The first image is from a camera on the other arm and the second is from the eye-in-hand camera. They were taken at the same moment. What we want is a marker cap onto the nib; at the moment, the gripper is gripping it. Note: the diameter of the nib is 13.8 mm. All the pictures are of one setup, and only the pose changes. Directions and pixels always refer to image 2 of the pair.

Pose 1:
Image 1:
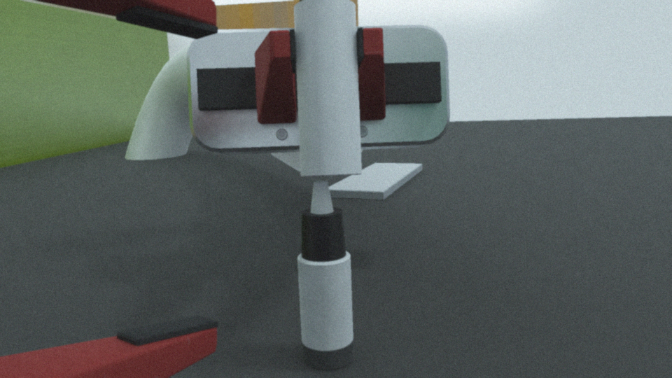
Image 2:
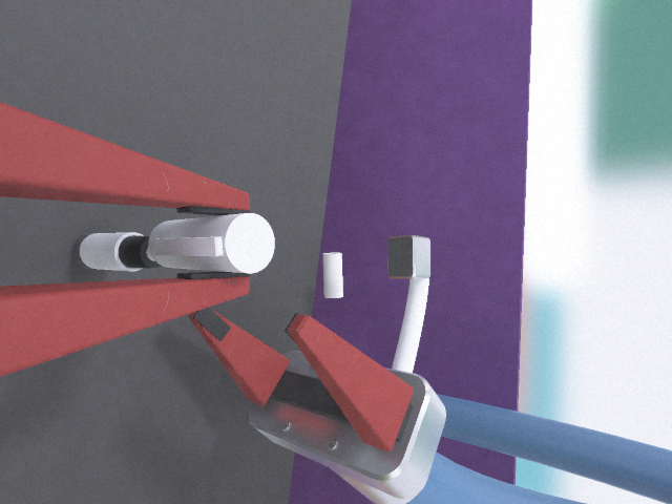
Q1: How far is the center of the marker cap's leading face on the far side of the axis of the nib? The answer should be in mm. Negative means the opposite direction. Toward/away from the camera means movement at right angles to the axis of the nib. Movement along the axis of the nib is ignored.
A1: 0
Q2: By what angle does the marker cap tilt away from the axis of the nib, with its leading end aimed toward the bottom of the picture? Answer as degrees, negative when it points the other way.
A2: 0

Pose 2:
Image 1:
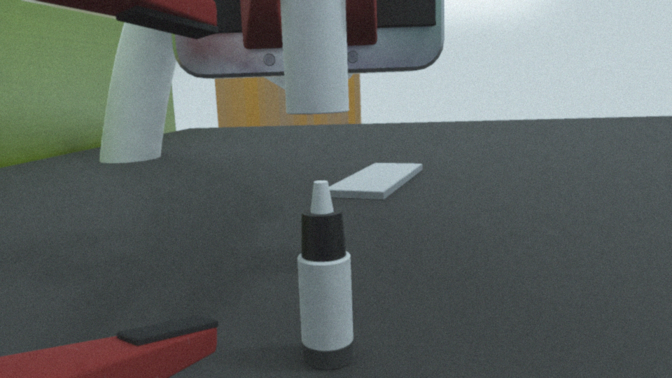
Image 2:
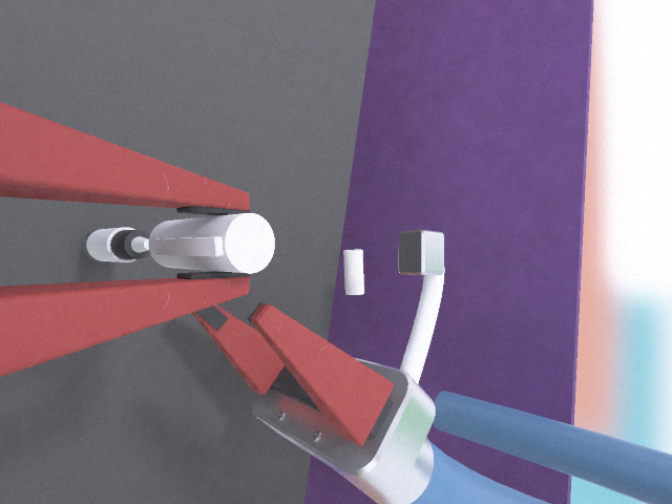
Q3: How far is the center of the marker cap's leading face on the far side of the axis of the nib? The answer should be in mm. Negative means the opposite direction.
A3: 0
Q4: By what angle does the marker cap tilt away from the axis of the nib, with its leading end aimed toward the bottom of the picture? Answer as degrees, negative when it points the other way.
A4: 0

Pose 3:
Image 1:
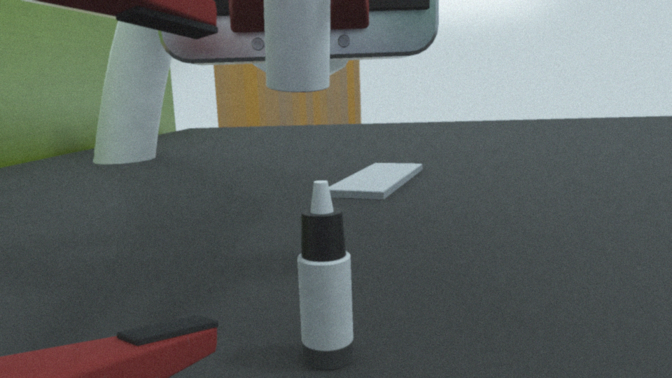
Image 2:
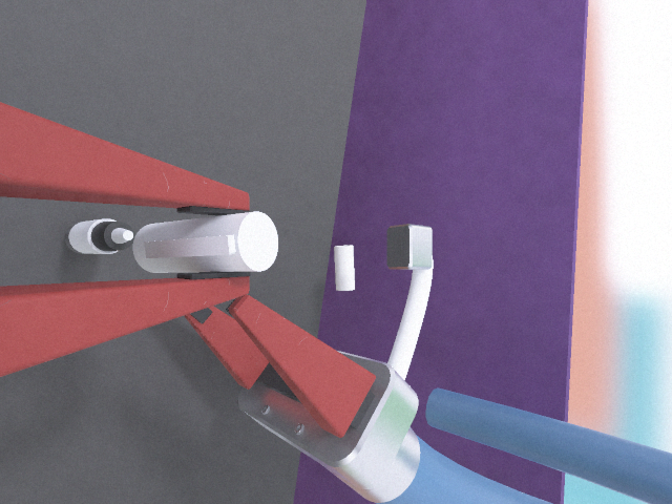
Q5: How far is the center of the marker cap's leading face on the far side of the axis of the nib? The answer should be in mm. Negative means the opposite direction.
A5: -1
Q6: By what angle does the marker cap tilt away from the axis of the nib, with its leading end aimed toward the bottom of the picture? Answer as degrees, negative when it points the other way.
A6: +2

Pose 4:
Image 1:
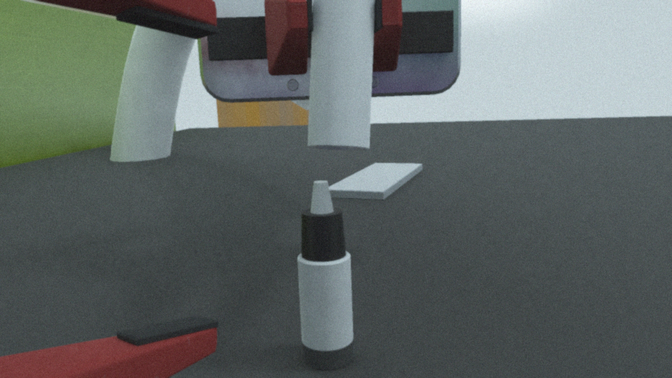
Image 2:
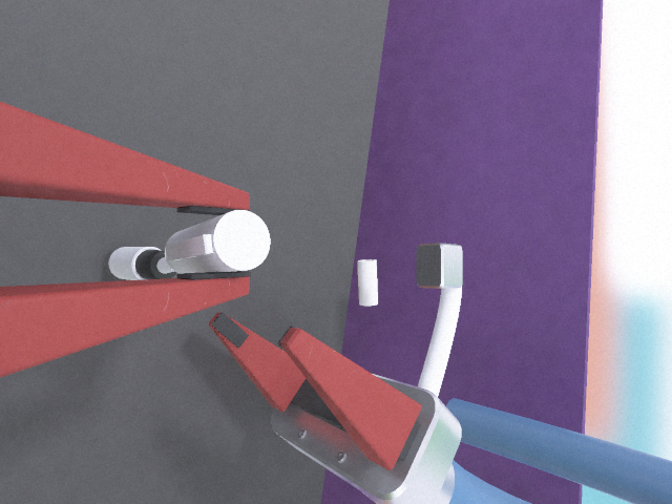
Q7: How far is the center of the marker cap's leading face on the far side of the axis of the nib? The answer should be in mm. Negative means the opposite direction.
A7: 0
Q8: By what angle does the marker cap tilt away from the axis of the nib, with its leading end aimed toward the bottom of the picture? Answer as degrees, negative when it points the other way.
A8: +4
